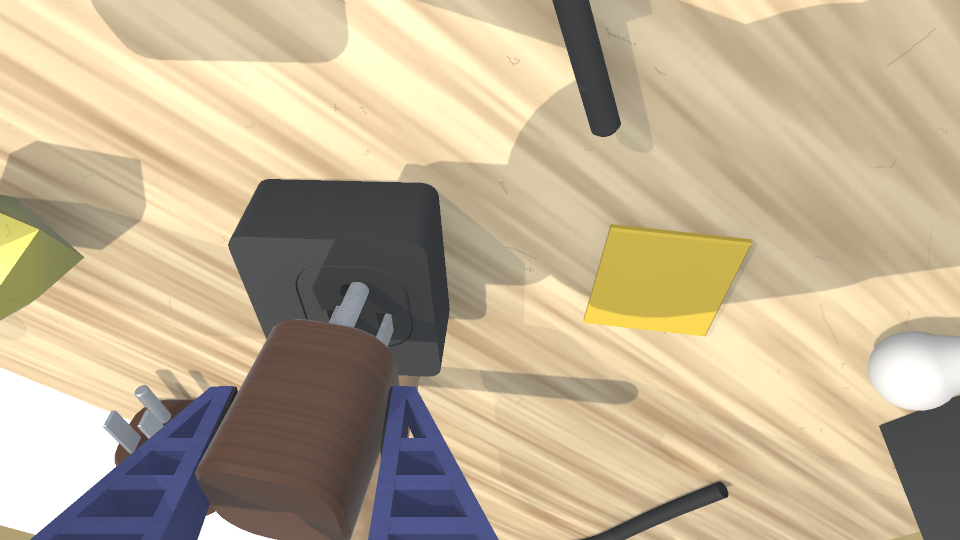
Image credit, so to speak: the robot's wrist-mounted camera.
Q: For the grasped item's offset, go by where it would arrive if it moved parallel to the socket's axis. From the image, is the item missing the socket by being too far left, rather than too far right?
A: No

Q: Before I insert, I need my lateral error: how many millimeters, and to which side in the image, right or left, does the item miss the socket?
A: 1.4 mm, right

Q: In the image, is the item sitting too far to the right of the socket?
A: Yes

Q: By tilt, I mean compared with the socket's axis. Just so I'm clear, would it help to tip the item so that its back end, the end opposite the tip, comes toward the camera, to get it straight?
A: Yes

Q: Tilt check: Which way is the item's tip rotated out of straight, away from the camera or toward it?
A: The tip is rotated 2° toward the camera.

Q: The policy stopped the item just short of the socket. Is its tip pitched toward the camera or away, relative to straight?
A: Its tip is pitched toward the camera.

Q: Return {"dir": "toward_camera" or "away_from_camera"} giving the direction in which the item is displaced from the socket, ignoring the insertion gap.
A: {"dir": "toward_camera"}

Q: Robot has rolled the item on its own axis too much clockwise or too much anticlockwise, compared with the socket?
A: clockwise

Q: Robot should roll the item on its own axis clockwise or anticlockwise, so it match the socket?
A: anticlockwise

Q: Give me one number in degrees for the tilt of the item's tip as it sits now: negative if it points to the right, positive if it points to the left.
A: -6°
